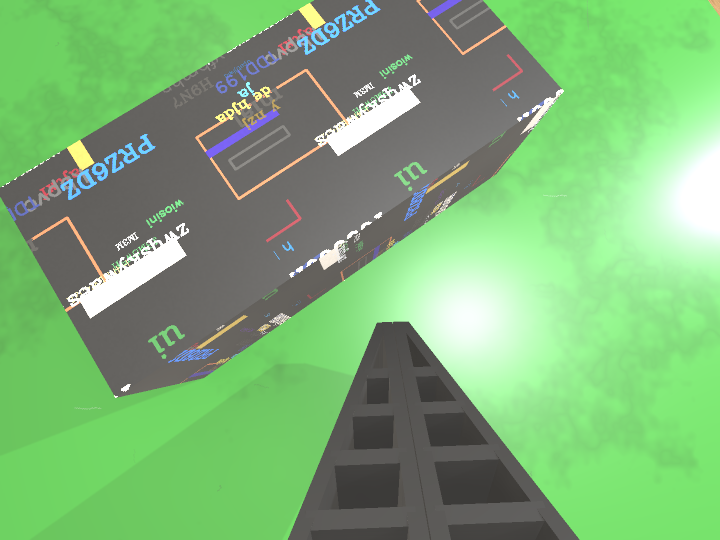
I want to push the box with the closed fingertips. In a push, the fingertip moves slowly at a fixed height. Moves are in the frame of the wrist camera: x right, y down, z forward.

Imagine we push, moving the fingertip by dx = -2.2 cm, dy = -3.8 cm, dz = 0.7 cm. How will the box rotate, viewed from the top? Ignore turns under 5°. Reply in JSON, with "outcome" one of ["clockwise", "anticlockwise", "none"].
{"outcome": "none"}
